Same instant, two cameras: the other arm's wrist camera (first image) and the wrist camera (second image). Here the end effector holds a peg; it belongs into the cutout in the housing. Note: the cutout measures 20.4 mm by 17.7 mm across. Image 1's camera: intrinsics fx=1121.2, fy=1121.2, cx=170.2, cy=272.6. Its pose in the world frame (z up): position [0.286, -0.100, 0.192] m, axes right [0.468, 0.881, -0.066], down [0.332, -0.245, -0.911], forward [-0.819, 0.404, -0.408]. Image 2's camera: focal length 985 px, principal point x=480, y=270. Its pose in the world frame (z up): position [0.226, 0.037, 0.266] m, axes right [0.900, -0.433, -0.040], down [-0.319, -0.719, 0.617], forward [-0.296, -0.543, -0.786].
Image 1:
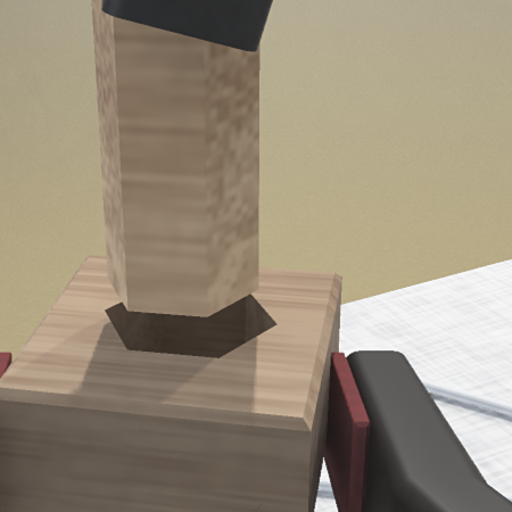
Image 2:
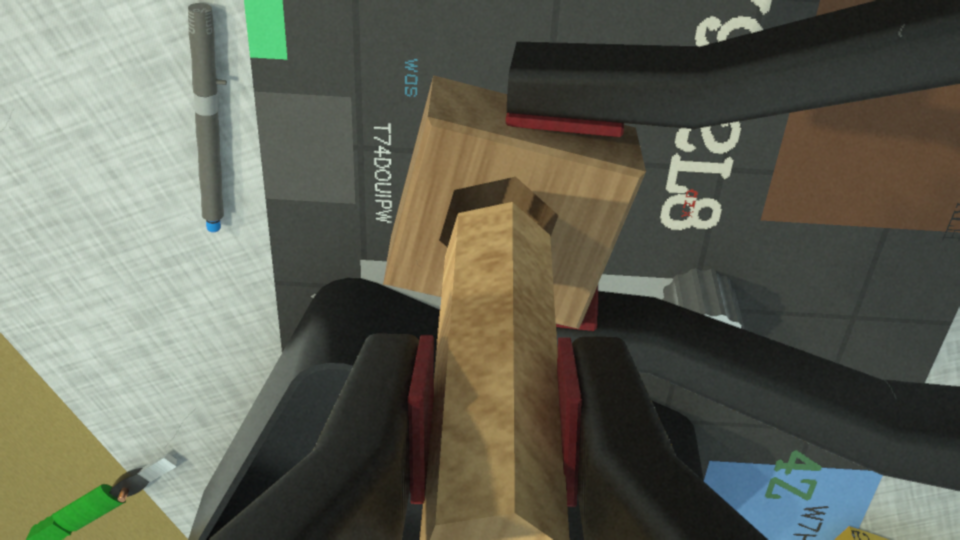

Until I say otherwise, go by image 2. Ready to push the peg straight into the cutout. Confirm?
Yes. It's lined up and straight, so slide it straight in.
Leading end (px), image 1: x=182, y=283
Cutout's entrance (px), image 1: x=189, y=317
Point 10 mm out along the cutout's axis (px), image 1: x=188, y=237
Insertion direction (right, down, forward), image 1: [0.02, 0.91, 0.42]
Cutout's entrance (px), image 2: x=498, y=228
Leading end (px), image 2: x=497, y=246
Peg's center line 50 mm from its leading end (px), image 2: x=493, y=480
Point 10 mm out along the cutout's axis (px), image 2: x=497, y=263
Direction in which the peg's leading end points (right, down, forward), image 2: [0.02, -0.59, 0.81]
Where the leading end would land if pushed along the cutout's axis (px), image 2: x=497, y=231
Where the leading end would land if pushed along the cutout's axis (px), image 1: x=182, y=316
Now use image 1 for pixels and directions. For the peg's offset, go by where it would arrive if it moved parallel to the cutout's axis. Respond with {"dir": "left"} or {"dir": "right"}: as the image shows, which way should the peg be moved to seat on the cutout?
{"dir": "right"}
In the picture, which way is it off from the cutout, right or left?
left
